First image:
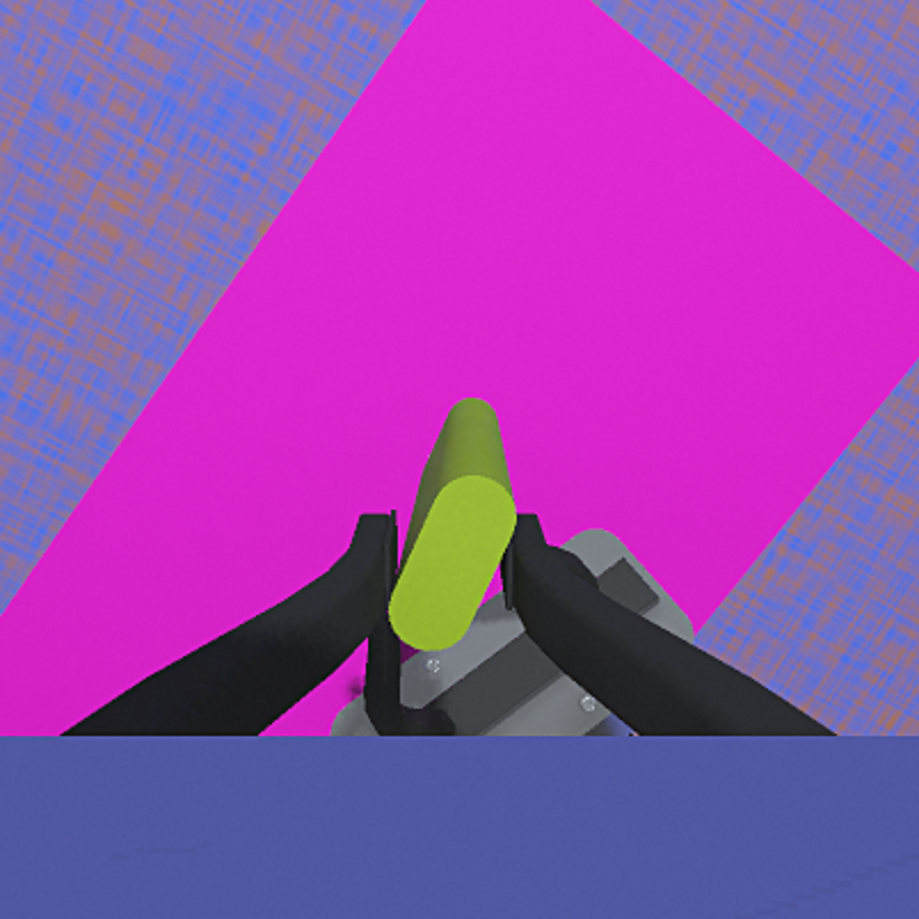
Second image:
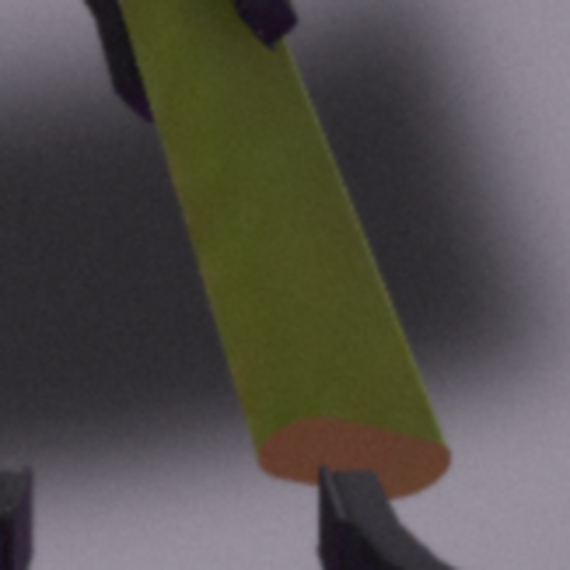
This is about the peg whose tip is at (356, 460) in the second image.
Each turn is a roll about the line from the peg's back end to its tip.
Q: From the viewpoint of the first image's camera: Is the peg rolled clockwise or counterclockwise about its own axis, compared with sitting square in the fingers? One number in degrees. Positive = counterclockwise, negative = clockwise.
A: -24
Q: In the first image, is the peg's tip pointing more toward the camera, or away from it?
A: away
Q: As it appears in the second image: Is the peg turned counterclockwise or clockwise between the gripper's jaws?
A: counterclockwise
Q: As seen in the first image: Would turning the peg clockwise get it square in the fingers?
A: no
